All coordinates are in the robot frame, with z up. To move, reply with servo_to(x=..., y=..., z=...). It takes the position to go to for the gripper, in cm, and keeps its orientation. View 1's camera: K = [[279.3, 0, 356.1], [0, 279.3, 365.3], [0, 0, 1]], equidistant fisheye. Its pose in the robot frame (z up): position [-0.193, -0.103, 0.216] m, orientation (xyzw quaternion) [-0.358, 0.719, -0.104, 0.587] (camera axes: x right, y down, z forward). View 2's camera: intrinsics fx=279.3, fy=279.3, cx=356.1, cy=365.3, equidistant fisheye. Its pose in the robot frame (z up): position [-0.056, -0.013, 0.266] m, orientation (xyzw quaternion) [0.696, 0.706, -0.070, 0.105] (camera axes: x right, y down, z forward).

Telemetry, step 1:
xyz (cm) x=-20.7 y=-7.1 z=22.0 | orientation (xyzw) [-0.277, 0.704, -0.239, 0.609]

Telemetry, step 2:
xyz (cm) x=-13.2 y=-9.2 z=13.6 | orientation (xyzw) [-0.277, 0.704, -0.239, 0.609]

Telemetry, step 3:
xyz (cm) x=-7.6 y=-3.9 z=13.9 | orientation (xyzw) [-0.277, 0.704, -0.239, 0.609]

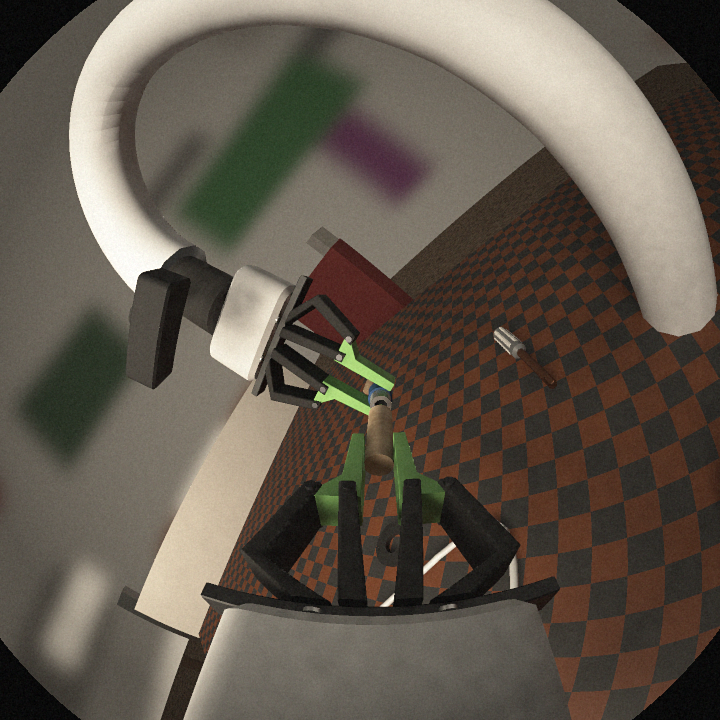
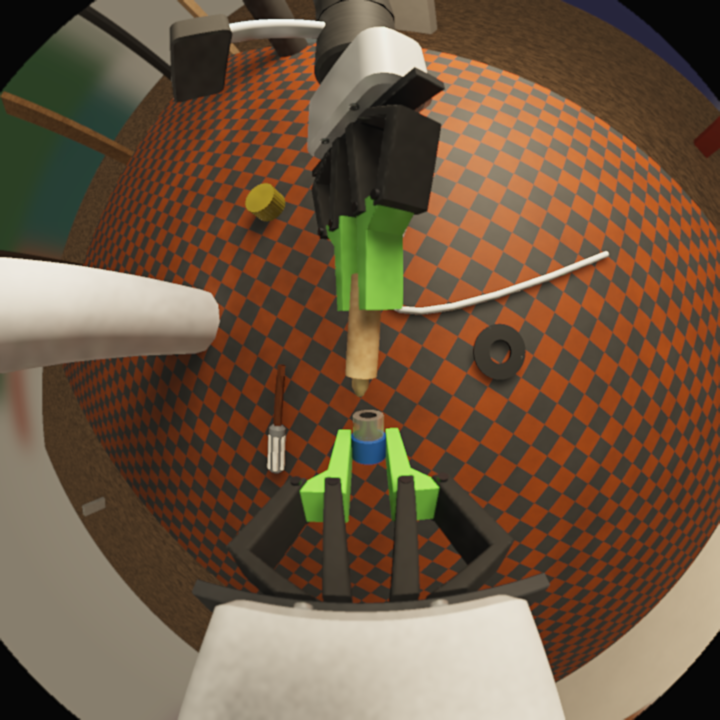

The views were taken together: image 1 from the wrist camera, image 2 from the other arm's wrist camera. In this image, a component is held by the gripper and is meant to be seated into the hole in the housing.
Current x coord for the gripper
-7.6
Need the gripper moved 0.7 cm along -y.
servo_to(x=-7.6, y=-4.6, z=13.9)
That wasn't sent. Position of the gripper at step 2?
x=-13.2 y=-9.2 z=13.6
